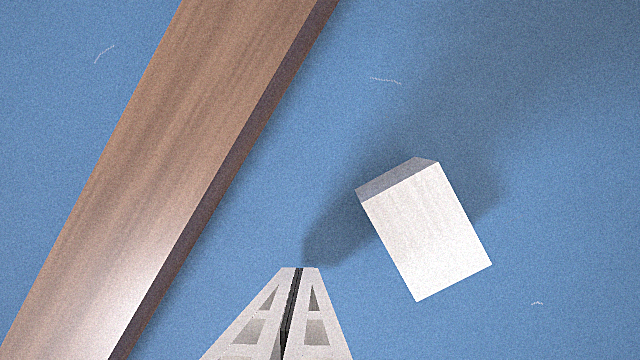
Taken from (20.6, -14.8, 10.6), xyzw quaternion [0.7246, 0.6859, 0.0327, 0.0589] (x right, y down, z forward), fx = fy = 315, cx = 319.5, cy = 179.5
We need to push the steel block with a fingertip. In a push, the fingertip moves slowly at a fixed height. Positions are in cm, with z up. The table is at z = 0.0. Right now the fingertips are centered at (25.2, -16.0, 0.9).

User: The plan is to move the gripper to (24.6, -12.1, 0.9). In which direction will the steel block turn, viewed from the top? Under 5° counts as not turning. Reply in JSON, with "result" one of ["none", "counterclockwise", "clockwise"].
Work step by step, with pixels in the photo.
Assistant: The push goes from (300, 281) to (422, 260).
In the photo, it goes mostly right.
The center of mass is at (415, 222).
The push's line passes below the center of mass.
Pushing right, below the center of mass, turns it counterclockwise.
Answer: {"result": "counterclockwise"}
